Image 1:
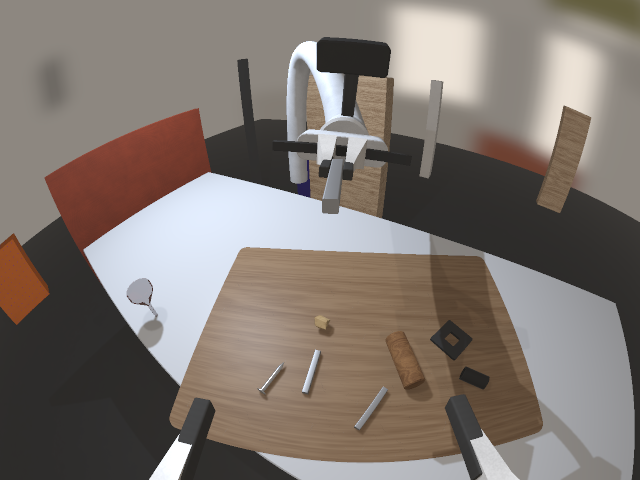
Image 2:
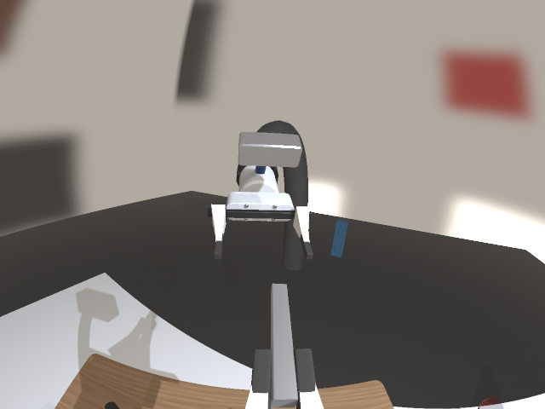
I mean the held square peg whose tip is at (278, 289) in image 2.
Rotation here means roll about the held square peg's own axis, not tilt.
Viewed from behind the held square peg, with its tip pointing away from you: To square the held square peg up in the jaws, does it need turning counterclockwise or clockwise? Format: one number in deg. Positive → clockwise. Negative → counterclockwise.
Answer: -5

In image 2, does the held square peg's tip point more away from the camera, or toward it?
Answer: Away

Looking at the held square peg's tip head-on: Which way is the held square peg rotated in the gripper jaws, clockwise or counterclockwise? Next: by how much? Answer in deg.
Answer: 5° counterclockwise
